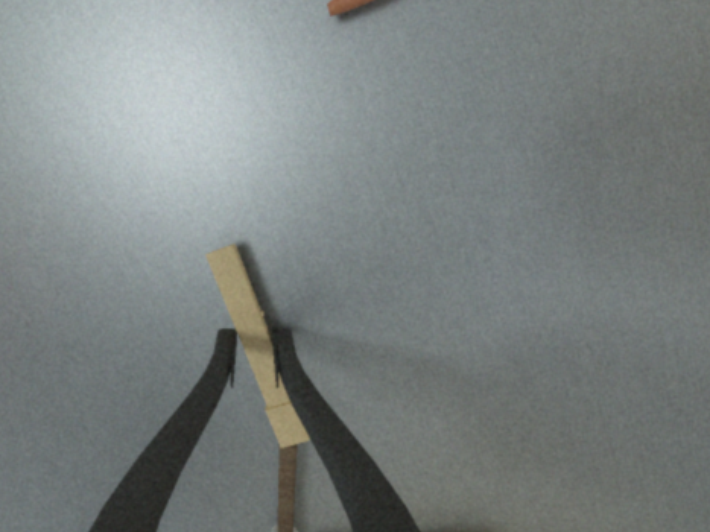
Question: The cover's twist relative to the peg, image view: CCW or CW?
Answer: CCW
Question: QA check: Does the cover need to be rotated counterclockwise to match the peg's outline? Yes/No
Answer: No
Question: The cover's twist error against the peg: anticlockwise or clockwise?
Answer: The twist error is anticlockwise.
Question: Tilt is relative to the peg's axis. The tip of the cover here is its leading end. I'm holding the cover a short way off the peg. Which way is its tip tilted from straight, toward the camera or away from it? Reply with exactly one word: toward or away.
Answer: toward
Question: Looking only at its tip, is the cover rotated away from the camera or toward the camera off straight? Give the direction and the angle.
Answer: Toward the camera, 5.2°
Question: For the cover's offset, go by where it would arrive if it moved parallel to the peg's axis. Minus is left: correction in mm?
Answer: -2.8 mm
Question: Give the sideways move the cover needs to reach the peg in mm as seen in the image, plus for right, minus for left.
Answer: -2.8 mm
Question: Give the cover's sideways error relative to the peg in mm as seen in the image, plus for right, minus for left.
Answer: +2.8 mm
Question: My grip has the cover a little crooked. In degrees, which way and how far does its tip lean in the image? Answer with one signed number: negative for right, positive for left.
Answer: -20.4°
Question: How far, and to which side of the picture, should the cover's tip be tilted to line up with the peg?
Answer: 20.4° to the left
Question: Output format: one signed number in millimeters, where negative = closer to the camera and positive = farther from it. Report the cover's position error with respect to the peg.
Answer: -1.8
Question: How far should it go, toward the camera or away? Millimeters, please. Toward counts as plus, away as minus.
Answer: -1.8 mm
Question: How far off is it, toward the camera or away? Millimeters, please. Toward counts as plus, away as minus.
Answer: +1.8 mm
